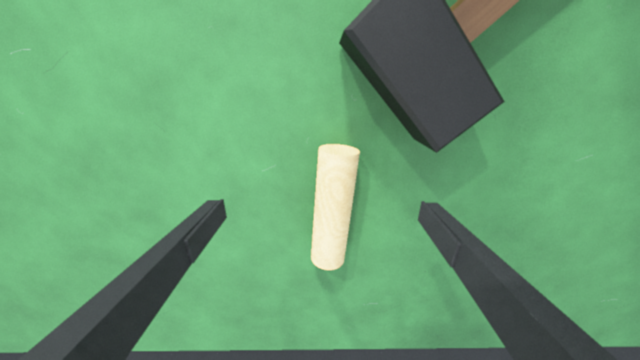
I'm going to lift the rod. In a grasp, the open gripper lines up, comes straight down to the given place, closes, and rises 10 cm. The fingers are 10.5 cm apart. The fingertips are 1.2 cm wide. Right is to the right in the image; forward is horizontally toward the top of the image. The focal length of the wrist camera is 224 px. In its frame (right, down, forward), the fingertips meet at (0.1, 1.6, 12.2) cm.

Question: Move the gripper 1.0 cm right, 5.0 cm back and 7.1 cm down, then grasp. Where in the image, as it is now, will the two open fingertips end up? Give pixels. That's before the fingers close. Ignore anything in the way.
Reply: (276, 216) and (390, 217)

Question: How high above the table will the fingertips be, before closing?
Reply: 1.1 cm

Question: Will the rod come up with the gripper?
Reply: Yes.

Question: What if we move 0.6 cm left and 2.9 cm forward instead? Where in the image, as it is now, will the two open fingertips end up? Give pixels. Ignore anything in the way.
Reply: (204, 156) and (417, 158)

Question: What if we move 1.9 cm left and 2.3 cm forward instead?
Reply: (181, 167) and (389, 170)

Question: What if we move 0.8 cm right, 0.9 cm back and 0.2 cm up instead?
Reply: (242, 223) and (433, 226)

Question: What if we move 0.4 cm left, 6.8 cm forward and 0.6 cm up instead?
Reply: (180, 67) and (443, 69)
